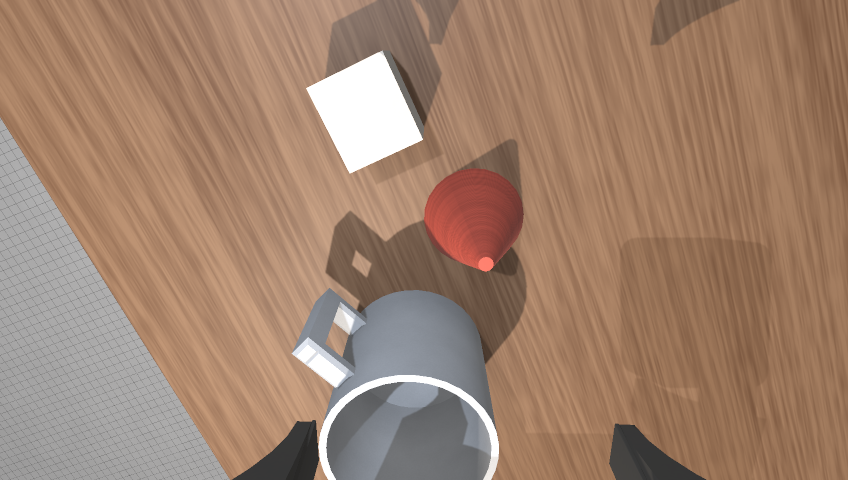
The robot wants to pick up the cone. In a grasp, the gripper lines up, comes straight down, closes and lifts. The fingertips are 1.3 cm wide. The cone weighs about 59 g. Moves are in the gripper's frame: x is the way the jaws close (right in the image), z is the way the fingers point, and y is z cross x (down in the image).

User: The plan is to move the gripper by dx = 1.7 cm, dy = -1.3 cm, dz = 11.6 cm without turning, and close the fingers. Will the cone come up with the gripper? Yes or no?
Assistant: Yes
